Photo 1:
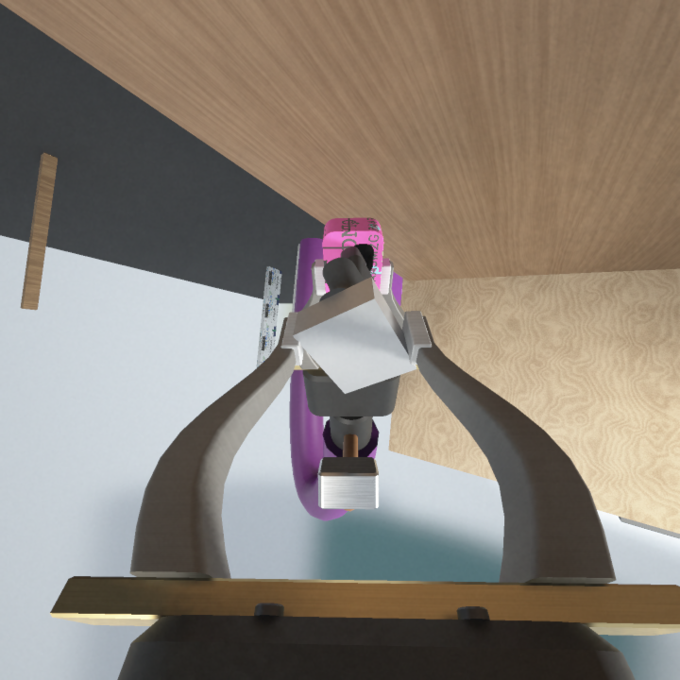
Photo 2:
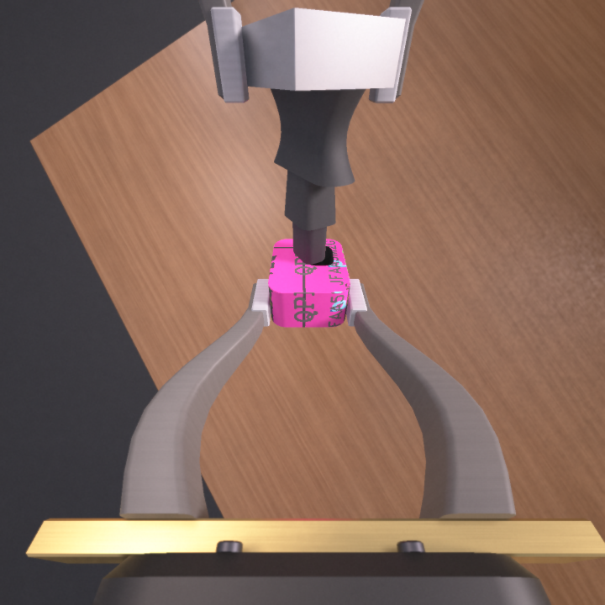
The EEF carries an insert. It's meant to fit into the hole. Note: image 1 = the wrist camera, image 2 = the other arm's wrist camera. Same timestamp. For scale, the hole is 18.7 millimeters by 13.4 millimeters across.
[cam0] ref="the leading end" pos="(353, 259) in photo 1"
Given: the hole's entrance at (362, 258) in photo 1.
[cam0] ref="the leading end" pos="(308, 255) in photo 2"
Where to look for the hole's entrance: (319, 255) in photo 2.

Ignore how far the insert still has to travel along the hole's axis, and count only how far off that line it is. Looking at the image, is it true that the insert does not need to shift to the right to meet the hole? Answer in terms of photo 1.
No

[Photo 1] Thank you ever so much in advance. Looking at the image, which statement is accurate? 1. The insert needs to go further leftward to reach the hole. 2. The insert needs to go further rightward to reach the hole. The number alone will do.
2

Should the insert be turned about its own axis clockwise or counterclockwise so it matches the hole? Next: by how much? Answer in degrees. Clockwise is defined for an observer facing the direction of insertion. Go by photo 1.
clockwise, 29°

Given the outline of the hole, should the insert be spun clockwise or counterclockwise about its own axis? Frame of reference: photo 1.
clockwise

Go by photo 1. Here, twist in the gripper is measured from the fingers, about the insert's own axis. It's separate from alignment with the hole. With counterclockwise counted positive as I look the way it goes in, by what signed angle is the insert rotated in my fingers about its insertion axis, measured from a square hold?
29°

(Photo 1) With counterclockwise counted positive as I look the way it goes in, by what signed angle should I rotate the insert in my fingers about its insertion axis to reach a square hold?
-29°

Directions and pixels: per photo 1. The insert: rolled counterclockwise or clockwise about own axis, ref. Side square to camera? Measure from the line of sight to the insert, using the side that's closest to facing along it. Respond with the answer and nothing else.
counterclockwise
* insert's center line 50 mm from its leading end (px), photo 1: (355, 310)
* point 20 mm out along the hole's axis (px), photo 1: (363, 276)
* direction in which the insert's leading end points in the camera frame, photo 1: [0.02, -0.66, 0.75]
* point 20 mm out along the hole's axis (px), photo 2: (321, 215)
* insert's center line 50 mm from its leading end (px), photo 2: (311, 135)
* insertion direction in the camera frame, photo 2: [0.00, 0.76, 0.64]
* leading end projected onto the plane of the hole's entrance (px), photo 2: (308, 255)
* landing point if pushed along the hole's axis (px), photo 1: (353, 259)
